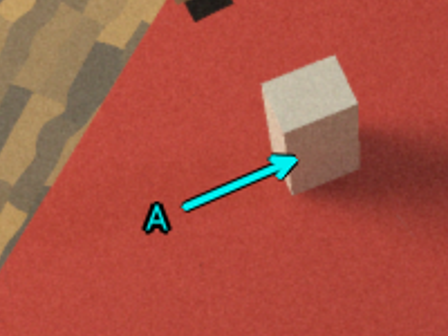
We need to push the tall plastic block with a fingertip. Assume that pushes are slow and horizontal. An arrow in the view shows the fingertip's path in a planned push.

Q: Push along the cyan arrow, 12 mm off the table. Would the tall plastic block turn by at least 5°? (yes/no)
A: no
